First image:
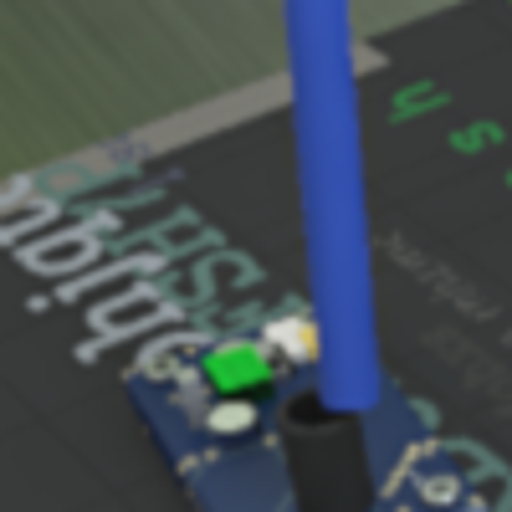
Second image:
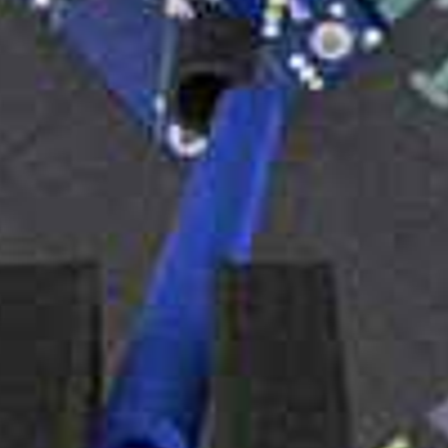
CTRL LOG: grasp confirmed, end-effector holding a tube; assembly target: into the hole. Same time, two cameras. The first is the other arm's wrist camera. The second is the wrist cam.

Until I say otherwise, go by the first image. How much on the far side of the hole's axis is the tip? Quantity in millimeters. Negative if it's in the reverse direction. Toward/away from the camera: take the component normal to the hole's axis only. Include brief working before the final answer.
The first image: tip at (350, 399), hole at (316, 408)
The second image: tip at (248, 112), hole at (207, 101)
Let g be the gap along the axis, d the offset away from the first image's camera, and s the offset to the right in the first image
s ≈ 5.1 mm
In the first image it looks 0.3 mm out along the axis: 0.82 g + 0.57 d - 0.01 s = 0.3
In the second image it looks 0.3 mm out along the axis: 0.46 g - 0.71 d - 0.53 s = 0.3
Solving: g = 2.3 mm, d = -2.7 mm
=> -2.7
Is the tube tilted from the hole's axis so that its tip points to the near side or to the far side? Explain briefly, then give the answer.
If it were straight, the tube would be seen about 55° from end-on
It's seen about 68° from end-on
Its back end leans 68 - 55 = 13° to the far side, so its tip points to the near side
=> near side
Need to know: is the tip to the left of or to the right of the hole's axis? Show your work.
Tip at (350, 399), hole at (316, 408)
Gap along the axis ≈ 2.3 mm
Pushed straight in, it lands at (353, 412)
Its miss has a component of 35.8 px right
Scale that way ≈ 7.03 px/mm
Offset = 35.8 / 7.03 = 5.1 mm
=> right
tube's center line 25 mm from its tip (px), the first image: (335, 229)
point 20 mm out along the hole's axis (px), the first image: (290, 290)
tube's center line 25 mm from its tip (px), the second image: (233, 162)
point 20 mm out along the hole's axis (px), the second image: (190, 173)
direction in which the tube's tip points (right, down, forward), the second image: [0.11, -0.31, 0.94]
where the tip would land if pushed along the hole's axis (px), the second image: (250, 105)
